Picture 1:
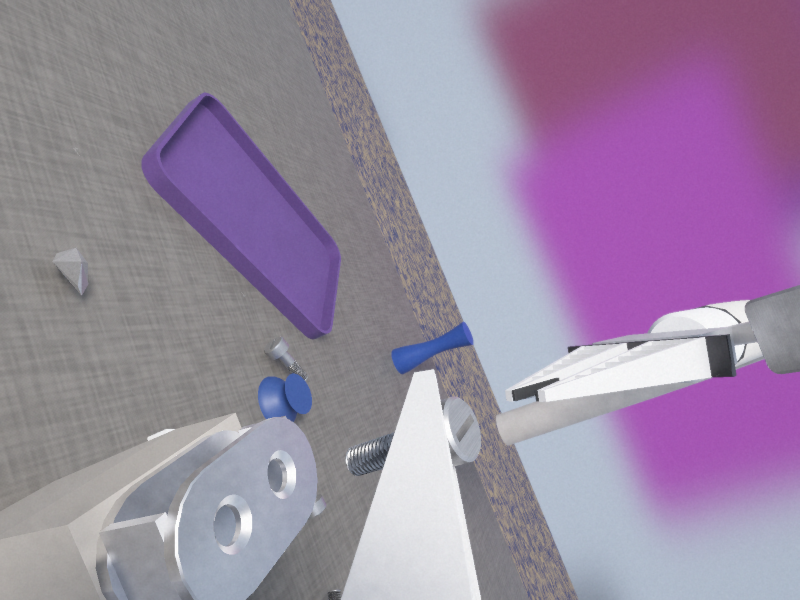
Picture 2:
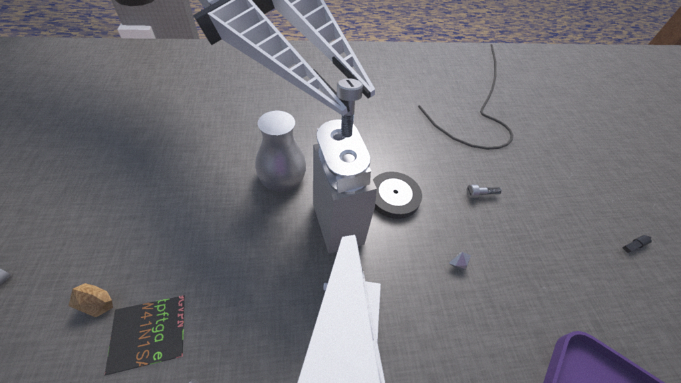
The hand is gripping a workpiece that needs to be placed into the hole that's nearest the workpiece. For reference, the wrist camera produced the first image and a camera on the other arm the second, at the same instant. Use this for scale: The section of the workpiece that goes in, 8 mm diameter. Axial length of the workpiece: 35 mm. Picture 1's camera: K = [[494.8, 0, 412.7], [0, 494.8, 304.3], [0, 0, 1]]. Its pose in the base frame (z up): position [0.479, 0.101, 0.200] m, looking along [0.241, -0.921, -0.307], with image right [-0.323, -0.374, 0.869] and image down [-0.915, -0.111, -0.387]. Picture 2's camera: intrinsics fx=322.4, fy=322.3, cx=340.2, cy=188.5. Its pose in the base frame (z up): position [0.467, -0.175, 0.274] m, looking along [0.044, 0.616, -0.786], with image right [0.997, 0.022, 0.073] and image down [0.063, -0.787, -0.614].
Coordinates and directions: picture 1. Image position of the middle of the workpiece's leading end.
(355, 461)
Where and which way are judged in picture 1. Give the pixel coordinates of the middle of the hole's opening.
(282, 474)
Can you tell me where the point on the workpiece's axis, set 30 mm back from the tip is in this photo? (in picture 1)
(448, 432)
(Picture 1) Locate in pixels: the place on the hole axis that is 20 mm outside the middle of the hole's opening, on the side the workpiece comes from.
(345, 460)
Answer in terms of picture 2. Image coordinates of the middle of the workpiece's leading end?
(346, 135)
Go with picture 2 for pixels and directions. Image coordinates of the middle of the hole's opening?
(348, 155)
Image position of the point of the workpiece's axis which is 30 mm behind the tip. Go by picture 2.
(349, 91)
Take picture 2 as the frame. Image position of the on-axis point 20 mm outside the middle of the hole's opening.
(347, 135)
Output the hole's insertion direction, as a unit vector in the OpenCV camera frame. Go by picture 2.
[0.03, 0.59, 0.81]
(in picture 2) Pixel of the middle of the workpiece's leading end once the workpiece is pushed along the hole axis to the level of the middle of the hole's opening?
(347, 157)
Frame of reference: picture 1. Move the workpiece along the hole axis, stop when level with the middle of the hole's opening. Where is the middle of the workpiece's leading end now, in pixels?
(285, 476)
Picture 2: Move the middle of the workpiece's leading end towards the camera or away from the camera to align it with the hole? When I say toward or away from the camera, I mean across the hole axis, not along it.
Away
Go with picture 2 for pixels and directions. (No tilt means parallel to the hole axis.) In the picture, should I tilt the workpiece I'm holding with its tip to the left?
No
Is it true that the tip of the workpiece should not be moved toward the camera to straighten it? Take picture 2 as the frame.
Yes
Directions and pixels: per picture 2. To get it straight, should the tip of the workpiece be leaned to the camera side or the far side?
Lean it 13° to the far side.
